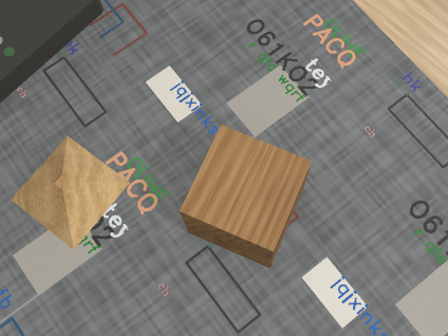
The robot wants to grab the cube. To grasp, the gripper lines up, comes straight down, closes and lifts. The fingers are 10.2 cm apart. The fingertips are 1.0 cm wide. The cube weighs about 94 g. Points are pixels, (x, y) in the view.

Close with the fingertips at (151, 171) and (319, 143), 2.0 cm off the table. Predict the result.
It slips out as the fingers close.
